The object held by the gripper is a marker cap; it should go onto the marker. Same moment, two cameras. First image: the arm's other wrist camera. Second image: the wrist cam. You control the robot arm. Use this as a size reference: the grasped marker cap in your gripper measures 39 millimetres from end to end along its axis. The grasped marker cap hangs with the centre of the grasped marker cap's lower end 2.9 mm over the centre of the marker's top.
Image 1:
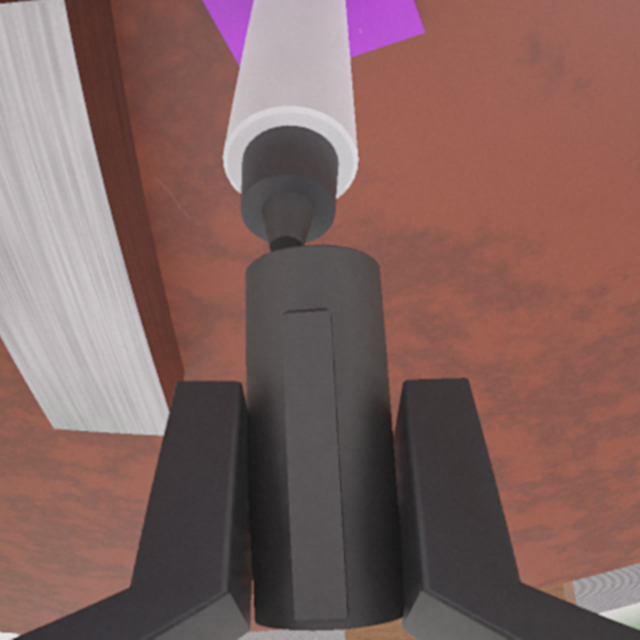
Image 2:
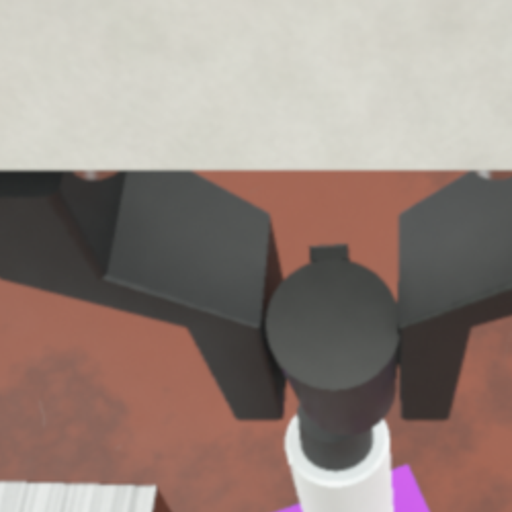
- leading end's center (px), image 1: (312, 271)
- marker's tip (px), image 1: (286, 248)
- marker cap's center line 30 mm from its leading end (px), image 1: (325, 535)
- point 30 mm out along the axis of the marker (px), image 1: (278, 484)
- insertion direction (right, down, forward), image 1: [-0.02, -0.73, 0.69]
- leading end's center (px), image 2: (346, 387)
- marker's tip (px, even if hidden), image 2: (329, 391)
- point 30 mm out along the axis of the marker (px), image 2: (309, 273)
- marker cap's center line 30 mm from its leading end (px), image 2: (337, 342)
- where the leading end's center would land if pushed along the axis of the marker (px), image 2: (348, 396)
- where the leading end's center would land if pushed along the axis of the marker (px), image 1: (312, 253)
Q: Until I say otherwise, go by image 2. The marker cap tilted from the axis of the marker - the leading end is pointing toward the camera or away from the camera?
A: away
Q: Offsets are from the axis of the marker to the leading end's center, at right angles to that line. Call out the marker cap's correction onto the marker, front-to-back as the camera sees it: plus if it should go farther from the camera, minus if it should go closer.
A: +1 mm
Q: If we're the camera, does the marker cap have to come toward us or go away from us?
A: away from us
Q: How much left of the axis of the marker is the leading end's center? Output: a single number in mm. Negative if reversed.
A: -3
